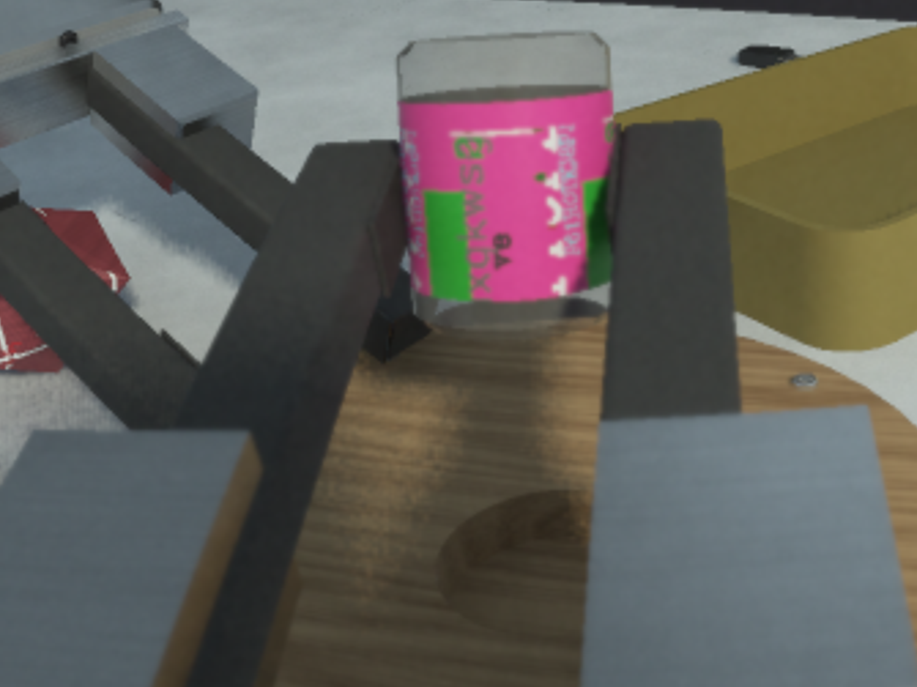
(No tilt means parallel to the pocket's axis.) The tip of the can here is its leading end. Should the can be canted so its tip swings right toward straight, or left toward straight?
Right
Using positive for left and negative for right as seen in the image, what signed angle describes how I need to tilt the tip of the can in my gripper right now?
-3°
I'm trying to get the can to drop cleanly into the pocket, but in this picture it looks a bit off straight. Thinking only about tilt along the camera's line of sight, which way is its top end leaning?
Away from the camera
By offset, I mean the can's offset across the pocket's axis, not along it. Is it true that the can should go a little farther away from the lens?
No
